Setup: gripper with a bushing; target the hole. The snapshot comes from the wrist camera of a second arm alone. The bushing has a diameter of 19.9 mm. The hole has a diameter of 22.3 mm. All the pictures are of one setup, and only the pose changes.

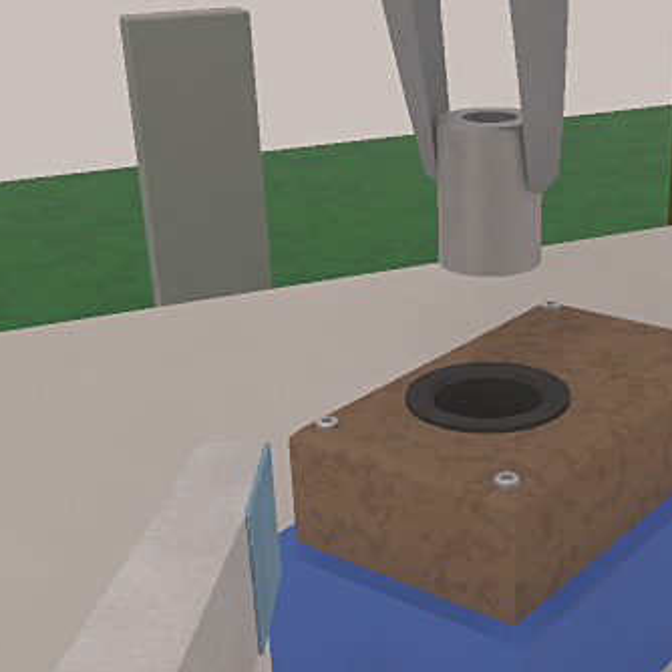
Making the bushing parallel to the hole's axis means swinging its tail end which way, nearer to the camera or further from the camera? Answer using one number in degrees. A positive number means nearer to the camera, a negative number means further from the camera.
0
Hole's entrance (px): (487, 392)
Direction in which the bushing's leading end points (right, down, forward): [0.01, 0.90, 0.43]

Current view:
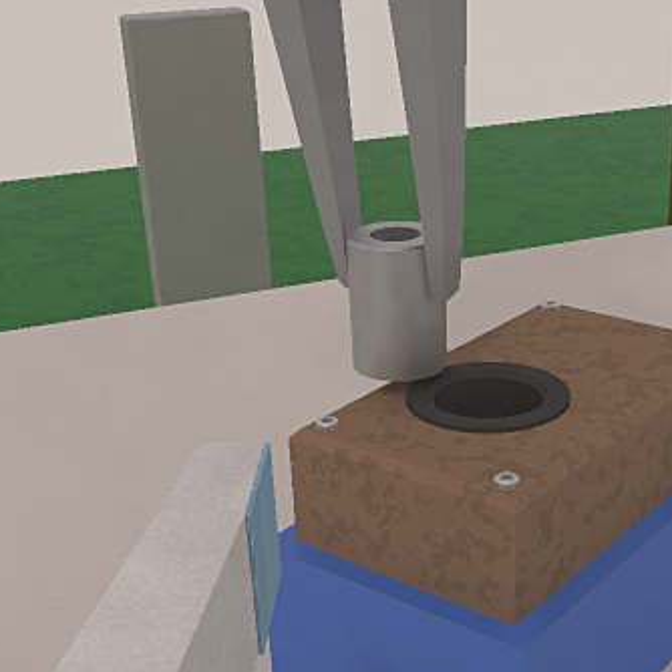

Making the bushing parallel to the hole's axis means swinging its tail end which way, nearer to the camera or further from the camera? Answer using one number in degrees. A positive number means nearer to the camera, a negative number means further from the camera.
0
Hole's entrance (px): (487, 392)
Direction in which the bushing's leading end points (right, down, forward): [0.02, 0.90, 0.43]

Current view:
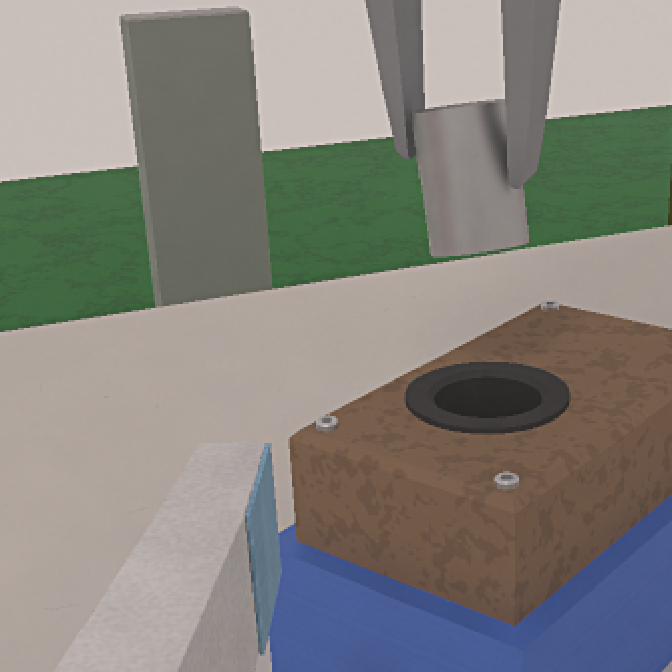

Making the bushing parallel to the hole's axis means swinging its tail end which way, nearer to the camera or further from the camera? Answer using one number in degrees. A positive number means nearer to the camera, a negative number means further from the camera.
12
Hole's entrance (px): (487, 392)
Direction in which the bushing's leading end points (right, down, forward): [0.13, 0.97, 0.22]

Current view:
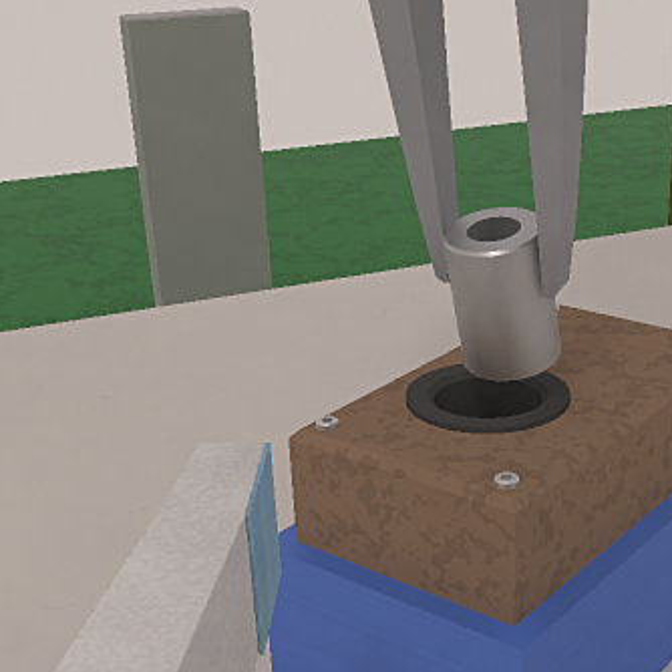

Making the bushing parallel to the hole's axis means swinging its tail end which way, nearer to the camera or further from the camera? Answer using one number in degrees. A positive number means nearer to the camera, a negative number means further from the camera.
-10
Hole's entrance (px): (487, 392)
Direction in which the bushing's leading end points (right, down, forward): [0.15, 0.81, 0.56]

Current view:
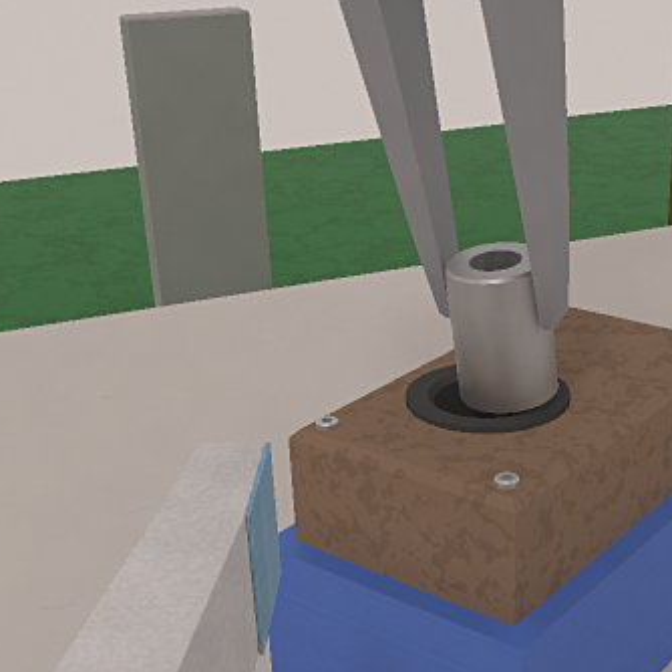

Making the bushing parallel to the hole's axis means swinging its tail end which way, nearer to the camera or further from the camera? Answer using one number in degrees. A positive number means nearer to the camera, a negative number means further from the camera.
-4
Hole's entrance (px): (487, 392)
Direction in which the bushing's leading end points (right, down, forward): [0.12, 0.87, 0.48]

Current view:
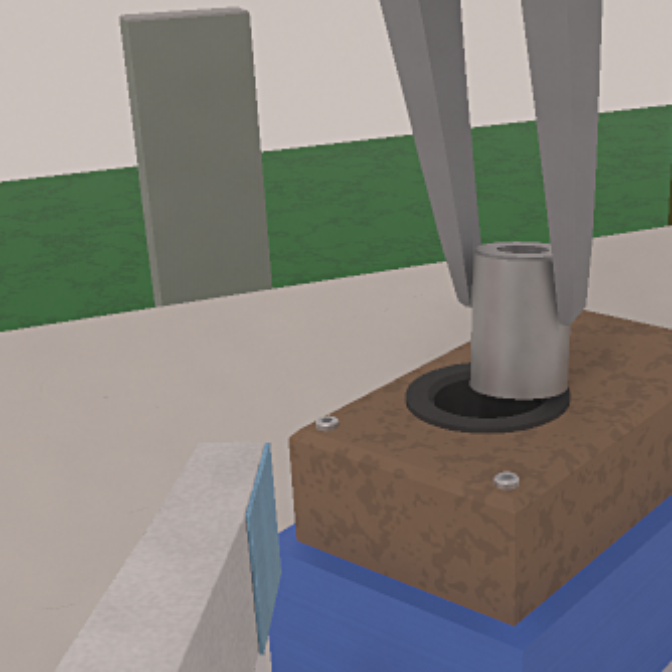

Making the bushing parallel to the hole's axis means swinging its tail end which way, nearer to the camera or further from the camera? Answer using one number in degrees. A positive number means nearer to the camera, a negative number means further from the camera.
8
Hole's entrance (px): (487, 392)
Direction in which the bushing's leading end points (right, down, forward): [-0.02, 0.95, 0.30]

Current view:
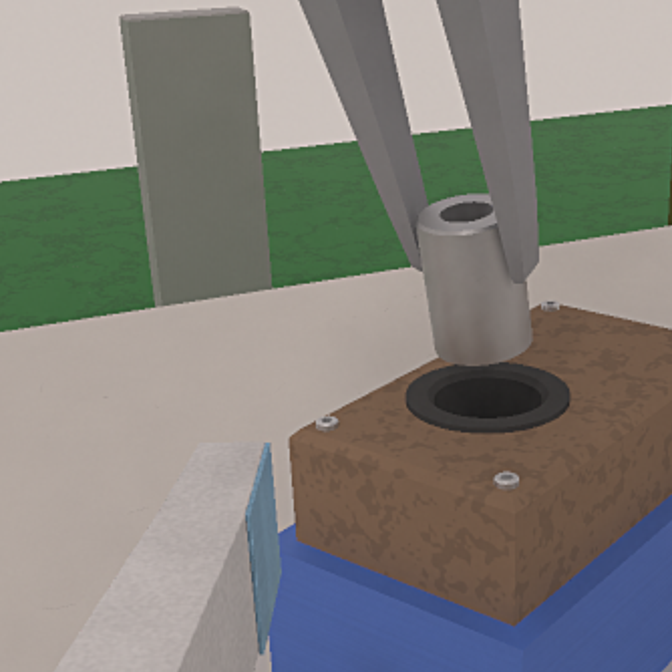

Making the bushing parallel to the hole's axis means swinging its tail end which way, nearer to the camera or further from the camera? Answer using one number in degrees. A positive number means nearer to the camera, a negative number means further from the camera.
-6
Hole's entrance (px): (487, 392)
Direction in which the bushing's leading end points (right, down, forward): [0.13, 0.85, 0.51]

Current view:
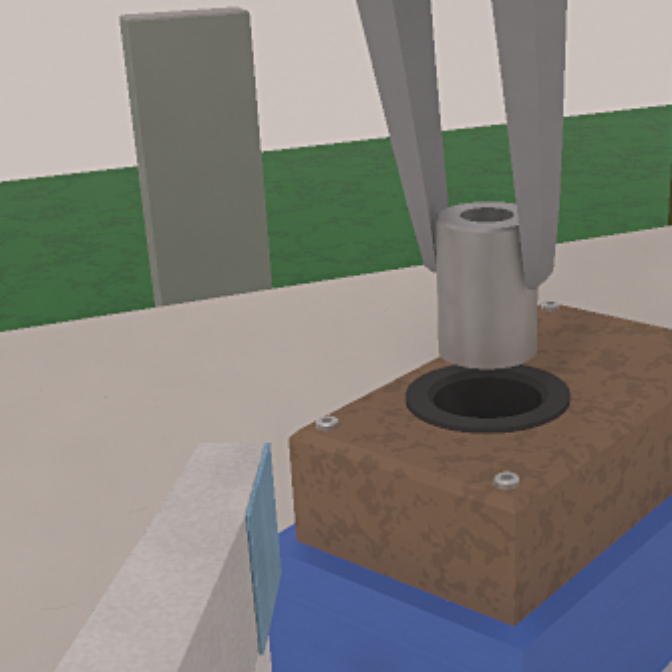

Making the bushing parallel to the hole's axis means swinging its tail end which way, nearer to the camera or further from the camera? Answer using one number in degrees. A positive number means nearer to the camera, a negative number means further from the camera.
0
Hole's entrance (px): (487, 392)
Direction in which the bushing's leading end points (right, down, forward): [0.02, 0.90, 0.43]
